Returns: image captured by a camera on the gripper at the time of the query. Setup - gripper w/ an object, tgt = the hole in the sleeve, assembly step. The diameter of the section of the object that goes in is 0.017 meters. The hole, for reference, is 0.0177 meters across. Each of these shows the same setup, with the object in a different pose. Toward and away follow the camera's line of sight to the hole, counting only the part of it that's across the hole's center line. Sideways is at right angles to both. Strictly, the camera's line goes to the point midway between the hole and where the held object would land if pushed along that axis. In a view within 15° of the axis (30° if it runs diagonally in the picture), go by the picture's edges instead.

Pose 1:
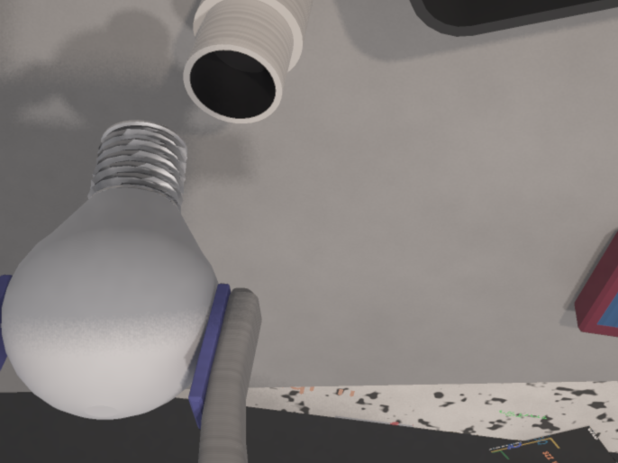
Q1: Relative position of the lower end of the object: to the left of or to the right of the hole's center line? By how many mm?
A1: left, 12.0 mm

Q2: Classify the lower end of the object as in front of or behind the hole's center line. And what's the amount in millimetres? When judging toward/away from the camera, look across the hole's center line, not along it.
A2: behind, 12.4 mm

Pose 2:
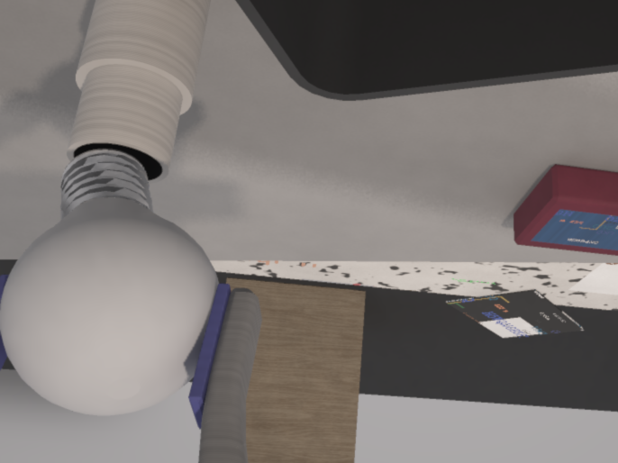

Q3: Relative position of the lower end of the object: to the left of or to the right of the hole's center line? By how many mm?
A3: left, 1.8 mm

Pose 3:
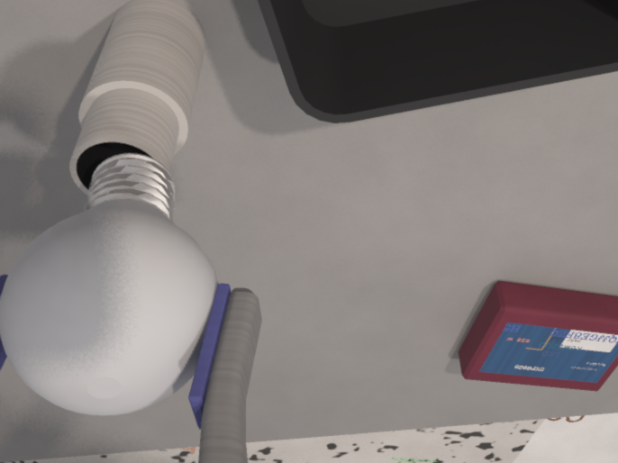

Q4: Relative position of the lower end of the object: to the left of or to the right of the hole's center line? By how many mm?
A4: right, 3.3 mm

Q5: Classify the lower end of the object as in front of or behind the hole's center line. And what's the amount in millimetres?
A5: in front, 3.8 mm

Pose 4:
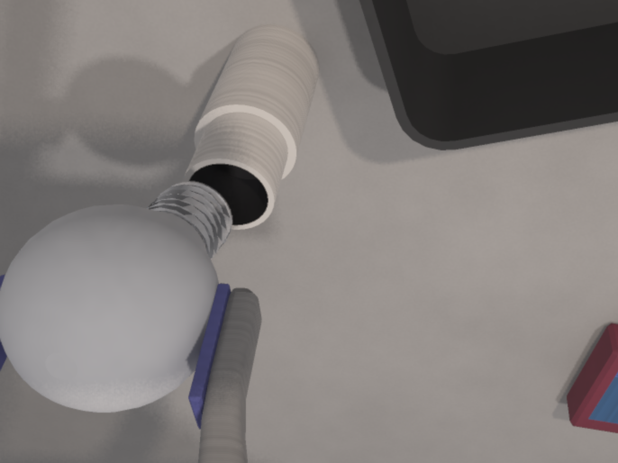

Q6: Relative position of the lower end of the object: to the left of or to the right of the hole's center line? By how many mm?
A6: left, 4.8 mm

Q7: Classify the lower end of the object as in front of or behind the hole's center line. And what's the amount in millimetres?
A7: behind, 4.0 mm

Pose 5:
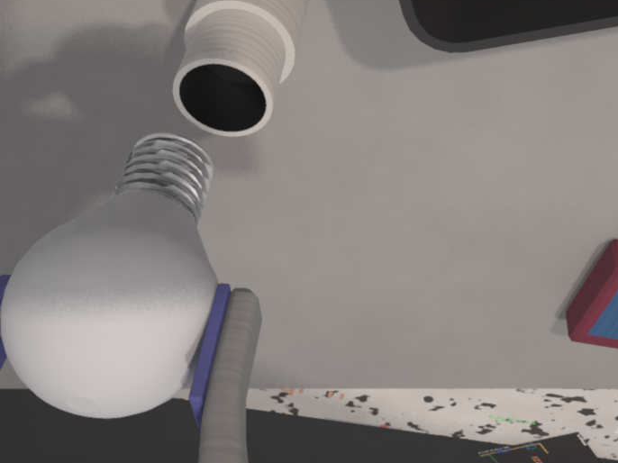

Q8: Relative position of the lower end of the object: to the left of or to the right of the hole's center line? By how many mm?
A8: left, 5.0 mm

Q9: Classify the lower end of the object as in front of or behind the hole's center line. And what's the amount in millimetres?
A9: behind, 12.7 mm

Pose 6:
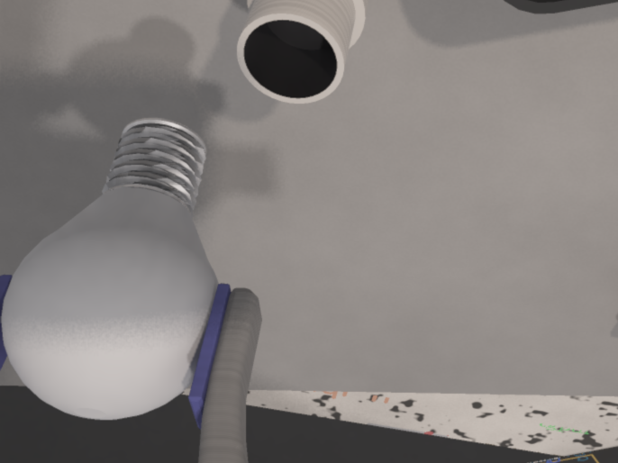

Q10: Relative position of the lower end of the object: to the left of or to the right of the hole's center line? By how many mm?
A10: left, 16.2 mm

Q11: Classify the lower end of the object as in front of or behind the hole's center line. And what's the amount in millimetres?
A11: behind, 27.0 mm

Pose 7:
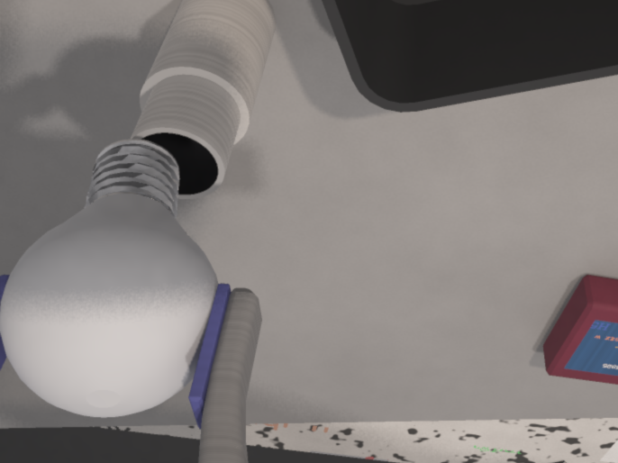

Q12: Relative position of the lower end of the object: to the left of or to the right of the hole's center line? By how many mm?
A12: left, 6.6 mm

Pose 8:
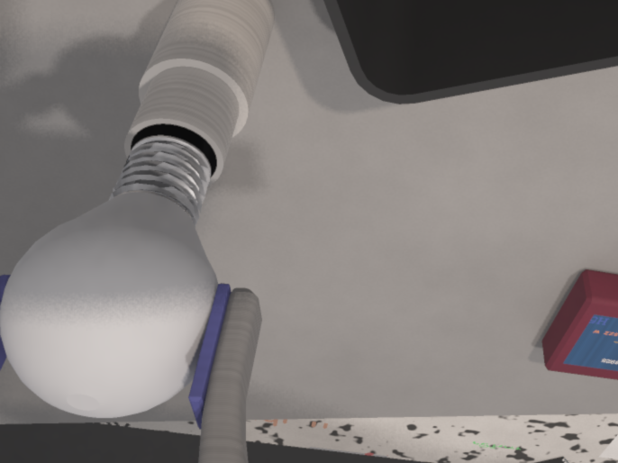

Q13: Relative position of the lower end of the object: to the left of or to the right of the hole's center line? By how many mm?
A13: 0.0 mm

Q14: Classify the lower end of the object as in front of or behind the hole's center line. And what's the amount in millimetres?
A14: 0.0 mm
